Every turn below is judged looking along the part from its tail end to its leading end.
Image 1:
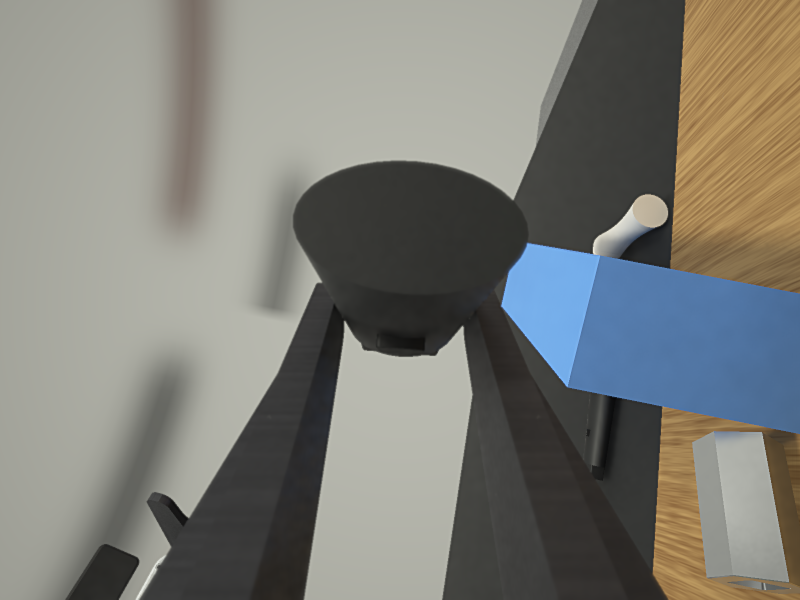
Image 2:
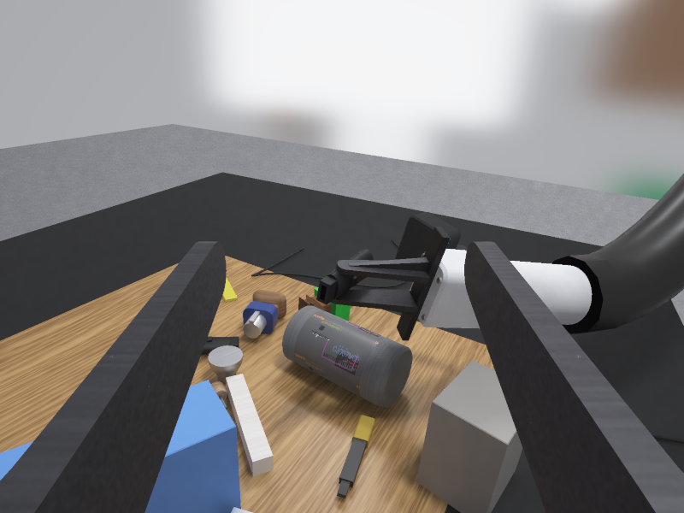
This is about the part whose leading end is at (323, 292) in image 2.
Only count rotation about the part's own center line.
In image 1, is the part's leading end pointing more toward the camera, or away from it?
Away

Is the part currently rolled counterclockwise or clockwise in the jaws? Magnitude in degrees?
4 deg clockwise
